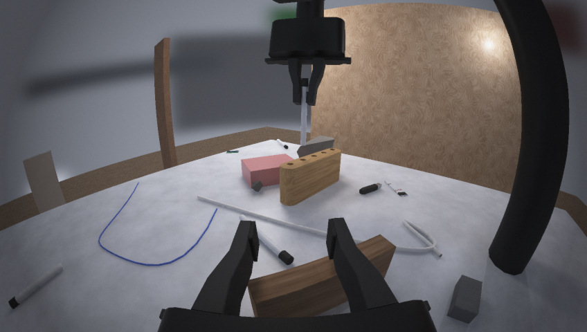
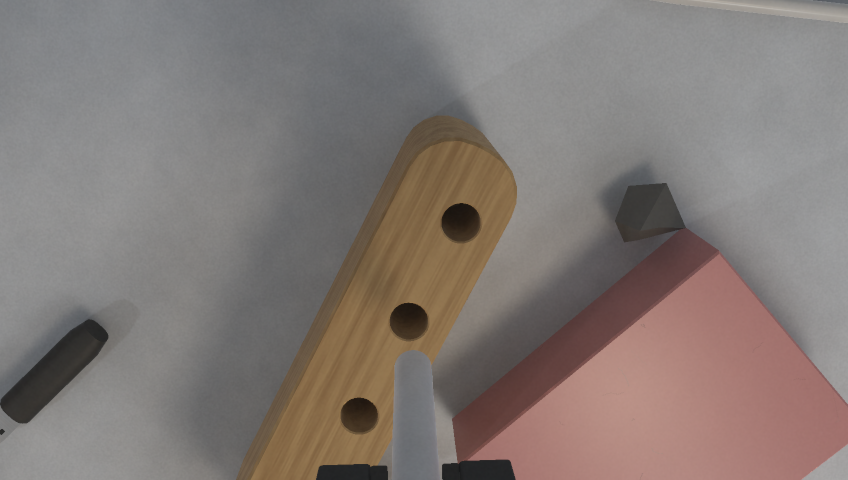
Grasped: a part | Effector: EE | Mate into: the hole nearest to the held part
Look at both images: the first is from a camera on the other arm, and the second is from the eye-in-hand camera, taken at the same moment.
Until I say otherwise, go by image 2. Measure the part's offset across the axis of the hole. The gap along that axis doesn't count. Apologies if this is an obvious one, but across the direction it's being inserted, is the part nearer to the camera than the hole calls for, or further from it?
further

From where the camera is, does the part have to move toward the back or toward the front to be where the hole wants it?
front

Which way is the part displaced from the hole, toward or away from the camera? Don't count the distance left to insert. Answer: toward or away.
away

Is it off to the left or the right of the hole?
right

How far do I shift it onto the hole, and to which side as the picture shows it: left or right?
0.7 mm to the left
